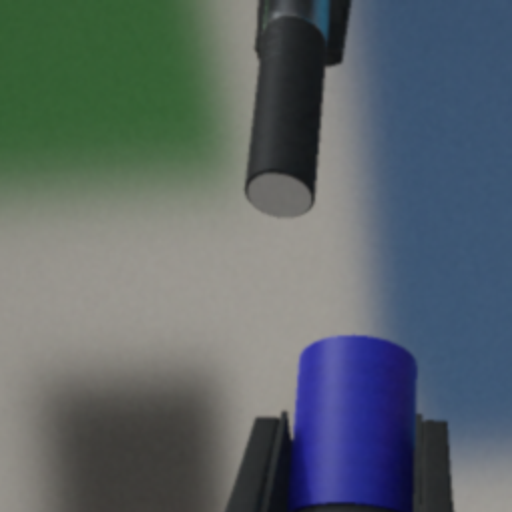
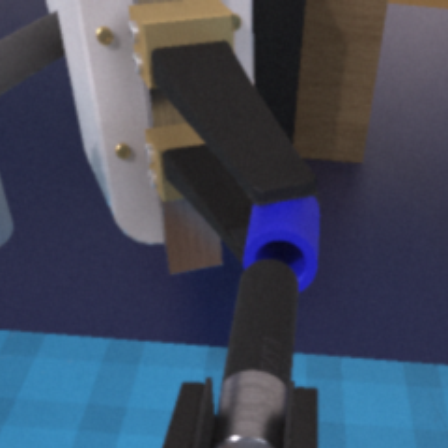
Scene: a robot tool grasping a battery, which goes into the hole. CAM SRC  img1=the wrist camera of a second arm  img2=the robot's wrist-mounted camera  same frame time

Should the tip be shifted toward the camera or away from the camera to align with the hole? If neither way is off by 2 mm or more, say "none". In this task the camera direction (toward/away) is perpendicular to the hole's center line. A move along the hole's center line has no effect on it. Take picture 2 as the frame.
Away
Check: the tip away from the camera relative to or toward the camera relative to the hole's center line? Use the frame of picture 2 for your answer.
Toward
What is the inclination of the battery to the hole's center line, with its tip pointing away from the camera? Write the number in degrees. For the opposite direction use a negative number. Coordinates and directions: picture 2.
0
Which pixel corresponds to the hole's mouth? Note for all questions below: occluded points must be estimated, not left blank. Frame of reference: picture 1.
[358, 365]
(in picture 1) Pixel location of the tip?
[279, 196]
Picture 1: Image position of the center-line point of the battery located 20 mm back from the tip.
[289, 93]
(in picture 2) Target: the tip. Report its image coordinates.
[269, 284]
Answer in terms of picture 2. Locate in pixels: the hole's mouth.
[280, 264]
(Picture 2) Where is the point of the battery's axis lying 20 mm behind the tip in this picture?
[260, 354]
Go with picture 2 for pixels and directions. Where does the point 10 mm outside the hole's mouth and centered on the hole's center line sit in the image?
[277, 290]
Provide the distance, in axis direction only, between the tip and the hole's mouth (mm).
27.9
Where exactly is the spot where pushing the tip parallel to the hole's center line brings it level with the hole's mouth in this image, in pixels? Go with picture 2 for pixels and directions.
[279, 208]
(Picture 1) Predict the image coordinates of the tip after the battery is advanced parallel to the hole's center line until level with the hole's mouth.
[263, 362]
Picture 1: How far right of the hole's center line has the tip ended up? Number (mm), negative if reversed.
-12.9
